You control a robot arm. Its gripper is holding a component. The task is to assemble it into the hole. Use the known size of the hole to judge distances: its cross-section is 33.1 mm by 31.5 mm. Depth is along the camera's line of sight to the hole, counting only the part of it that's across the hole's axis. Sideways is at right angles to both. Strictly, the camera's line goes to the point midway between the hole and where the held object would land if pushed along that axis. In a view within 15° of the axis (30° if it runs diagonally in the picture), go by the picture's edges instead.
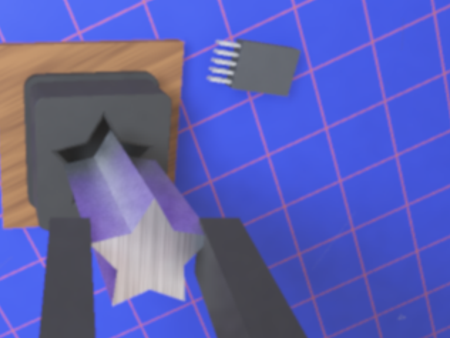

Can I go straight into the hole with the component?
Yes. It's lined up and straight, so slide it straight in.
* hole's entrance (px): (103, 164)
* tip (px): (109, 177)
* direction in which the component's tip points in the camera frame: [-0.13, -0.40, 0.90]
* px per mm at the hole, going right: 2.9
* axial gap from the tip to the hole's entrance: 11.3 mm
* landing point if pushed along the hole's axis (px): (103, 165)
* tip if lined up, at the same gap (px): (109, 176)
